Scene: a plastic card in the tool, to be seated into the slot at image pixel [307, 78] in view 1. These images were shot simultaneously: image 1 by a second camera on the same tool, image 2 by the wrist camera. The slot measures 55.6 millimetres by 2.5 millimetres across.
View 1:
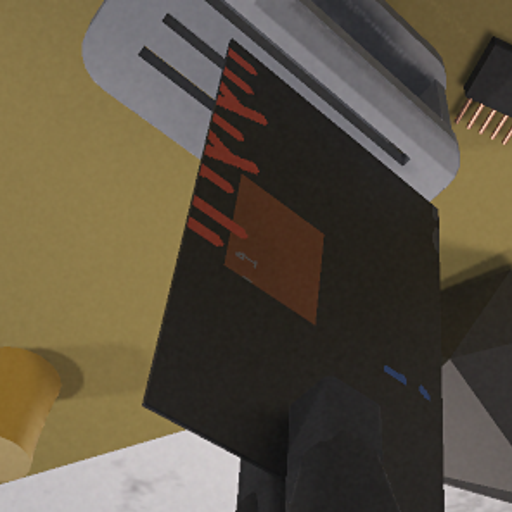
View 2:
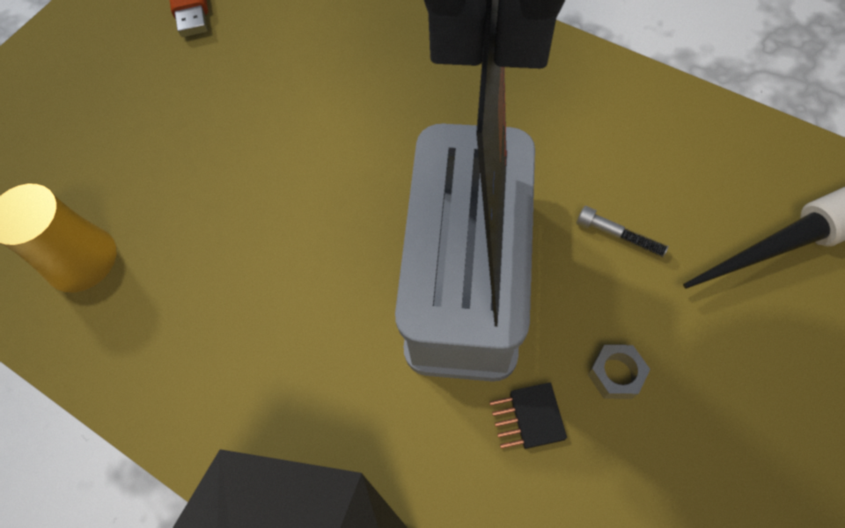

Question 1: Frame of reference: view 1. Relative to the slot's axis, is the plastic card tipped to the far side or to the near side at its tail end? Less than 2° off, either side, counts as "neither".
Far side

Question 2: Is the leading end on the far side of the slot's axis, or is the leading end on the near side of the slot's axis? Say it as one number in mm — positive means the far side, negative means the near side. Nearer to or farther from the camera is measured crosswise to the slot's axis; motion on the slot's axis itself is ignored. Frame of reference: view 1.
+5.7

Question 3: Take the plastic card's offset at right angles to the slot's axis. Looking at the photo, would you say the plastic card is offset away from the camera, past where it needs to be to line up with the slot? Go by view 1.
Yes

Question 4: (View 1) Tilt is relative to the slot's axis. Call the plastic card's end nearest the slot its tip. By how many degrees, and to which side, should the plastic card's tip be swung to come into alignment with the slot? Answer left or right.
4 degrees, left

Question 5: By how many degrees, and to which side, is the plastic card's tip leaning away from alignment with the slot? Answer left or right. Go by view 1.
4 degrees, right
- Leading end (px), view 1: x=342, y=131
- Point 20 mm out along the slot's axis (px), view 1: x=306, y=132
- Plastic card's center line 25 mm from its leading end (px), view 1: x=335, y=213
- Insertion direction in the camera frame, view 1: [0.00, -0.78, 0.63]
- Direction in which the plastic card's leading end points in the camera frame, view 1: [0.06, -0.81, 0.58]
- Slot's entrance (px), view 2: x=499, y=226
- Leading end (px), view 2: x=500, y=237
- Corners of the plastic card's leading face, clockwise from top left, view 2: x=503, y=162, x=506, y=162, x=498, y=322, x=494, y=322
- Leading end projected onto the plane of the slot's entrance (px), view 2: x=498, y=252
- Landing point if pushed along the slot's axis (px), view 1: x=341, y=106

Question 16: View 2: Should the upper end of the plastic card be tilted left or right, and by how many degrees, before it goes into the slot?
Right, 5 degrees
